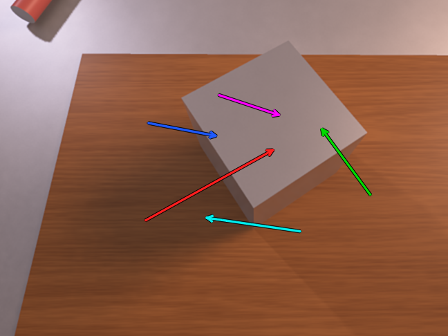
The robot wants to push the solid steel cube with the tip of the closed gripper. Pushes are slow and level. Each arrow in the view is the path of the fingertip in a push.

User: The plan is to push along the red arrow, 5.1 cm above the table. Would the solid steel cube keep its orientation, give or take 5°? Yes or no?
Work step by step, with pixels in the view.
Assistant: The push goes from (145, 220) to (272, 150).
In the view, it goes mostly right.
The center of mass is at (269, 140). Projected to the push's height, it's at (271, 124).
The push's line passes below the center of mass.
Pushing right, below the center of mass, turns it counterclockwise.
Answer: No
